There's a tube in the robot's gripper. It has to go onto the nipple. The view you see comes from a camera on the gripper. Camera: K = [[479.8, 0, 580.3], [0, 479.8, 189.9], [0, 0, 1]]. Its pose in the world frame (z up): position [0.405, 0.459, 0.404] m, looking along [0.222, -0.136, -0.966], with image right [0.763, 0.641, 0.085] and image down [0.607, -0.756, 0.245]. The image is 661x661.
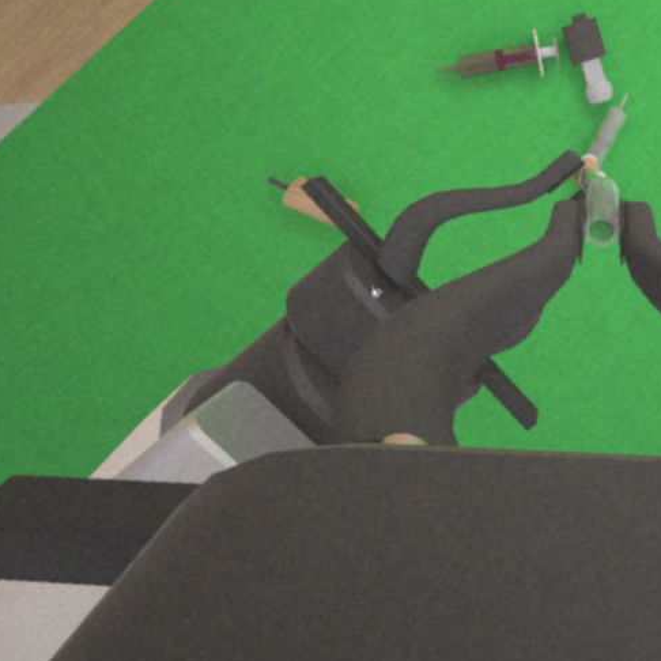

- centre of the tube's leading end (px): (602, 191)
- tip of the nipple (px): (589, 187)
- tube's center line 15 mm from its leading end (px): (602, 213)
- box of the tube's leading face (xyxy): [586, 176, 618, 205]
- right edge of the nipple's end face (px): (596, 187)
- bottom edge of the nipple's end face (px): (589, 194)
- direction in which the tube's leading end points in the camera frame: [0.05, -0.38, 0.92]
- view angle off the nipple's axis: 10 degrees
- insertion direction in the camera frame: [0.01, -0.18, 0.98]
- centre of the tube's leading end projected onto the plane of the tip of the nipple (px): (601, 184)
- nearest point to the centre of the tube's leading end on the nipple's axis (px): (589, 194)

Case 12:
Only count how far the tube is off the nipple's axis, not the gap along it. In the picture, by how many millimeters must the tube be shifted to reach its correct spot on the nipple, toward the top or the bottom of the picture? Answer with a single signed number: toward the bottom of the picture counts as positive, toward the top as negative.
+1 mm

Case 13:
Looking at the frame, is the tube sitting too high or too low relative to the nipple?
Too high

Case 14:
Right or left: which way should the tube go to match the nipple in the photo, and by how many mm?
Left, 4 mm

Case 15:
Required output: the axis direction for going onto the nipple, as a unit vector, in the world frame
[0.12, 0.01, -0.99]

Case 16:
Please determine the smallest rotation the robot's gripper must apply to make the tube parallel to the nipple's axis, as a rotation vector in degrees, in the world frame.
[-10, -6, -1]

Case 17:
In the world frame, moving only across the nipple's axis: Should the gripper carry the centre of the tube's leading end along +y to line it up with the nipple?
no

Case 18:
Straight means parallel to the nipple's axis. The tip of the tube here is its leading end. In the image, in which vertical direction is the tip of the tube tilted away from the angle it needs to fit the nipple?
Up

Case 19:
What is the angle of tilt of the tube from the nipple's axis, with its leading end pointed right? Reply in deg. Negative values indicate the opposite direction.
2
